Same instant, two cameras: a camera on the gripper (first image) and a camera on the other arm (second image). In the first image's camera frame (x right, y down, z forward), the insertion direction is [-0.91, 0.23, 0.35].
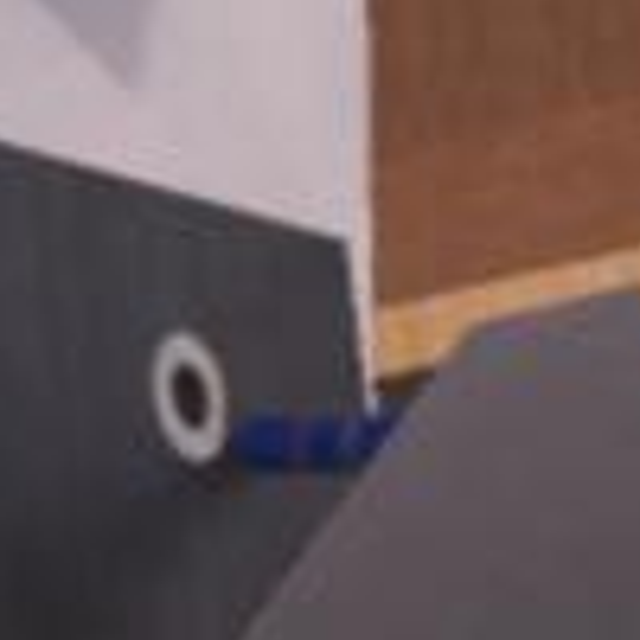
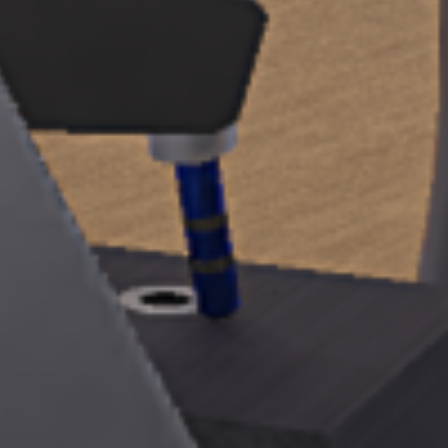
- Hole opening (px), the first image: (189, 396)
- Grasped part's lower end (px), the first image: (250, 446)
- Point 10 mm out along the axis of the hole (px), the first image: (338, 362)
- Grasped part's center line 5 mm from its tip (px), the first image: (318, 445)
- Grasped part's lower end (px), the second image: (219, 312)
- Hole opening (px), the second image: (165, 299)
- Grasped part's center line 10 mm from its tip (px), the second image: (201, 194)
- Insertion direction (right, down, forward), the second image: [0.01, 0.97, 0.22]
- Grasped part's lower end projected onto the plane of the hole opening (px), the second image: (219, 317)
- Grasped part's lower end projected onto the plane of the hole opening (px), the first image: (244, 447)
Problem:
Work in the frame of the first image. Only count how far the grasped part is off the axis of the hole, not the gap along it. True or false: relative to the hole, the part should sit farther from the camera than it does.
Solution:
False
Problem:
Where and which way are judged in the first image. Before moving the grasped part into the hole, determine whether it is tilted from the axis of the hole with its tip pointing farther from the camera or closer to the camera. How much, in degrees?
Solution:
7° farther
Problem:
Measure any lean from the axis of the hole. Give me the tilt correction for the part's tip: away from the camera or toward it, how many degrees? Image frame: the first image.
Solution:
Toward the camera, 7°
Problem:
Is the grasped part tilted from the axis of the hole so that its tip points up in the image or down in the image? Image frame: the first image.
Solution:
Up
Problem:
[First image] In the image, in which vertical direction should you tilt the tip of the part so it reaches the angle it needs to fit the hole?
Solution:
Down
